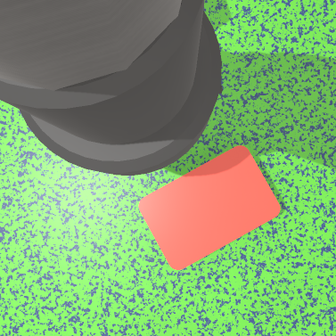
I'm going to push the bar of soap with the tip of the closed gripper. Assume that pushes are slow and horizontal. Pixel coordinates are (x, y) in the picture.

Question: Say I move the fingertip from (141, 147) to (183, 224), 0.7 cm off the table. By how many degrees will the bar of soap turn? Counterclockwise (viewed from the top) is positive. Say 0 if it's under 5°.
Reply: 38
